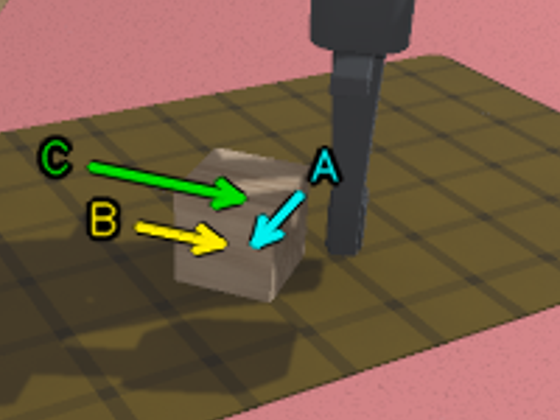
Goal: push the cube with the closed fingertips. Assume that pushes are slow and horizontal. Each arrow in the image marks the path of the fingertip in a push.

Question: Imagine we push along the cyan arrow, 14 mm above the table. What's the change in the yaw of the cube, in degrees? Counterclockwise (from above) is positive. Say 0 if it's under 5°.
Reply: -48
